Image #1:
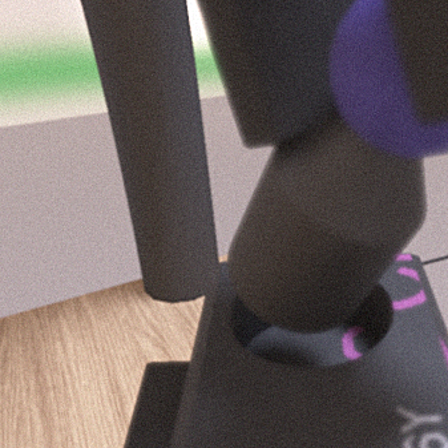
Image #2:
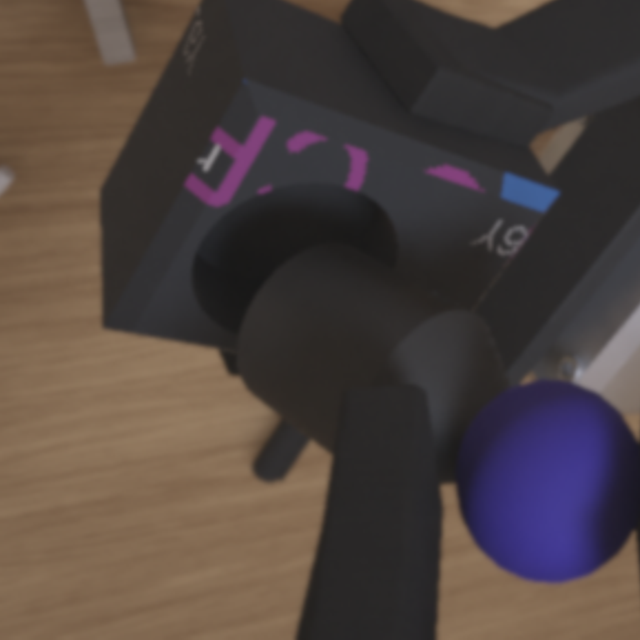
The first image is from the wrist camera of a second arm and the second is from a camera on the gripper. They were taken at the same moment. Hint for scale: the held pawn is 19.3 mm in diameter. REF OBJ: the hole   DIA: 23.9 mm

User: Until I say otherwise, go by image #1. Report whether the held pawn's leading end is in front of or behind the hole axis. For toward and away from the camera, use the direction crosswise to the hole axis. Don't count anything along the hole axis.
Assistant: In front
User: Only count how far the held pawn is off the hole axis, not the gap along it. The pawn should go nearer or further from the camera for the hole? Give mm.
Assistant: Further, 1.0 mm.
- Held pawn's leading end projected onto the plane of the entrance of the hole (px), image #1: [296, 313]
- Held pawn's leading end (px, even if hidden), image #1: [295, 272]
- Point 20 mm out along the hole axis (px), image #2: [333, 395]
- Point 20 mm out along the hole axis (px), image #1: [307, 183]
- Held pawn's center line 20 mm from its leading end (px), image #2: [432, 402]
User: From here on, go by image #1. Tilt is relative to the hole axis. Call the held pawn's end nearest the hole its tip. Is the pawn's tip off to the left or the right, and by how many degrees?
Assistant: The left, 22°
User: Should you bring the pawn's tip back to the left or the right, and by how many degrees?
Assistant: The right, 22°
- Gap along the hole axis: 7.0 mm
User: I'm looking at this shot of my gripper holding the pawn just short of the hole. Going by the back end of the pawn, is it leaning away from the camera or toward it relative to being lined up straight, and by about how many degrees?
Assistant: Toward the camera, 20°
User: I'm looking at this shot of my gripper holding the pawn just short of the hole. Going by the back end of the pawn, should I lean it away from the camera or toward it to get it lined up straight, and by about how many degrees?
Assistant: Away from the camera, 20°
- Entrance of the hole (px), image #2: [299, 265]
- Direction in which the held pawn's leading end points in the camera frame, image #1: [-0.39, 0.65, 0.65]
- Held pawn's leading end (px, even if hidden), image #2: [308, 322]
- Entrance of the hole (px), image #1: [311, 308]
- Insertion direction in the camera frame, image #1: [0.01, 0.90, 0.45]
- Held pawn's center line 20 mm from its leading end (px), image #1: [354, 174]
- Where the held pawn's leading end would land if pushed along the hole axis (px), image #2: [297, 280]
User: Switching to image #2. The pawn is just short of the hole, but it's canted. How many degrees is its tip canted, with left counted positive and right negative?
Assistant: +29°
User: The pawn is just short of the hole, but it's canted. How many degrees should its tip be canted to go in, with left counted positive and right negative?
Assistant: -29°
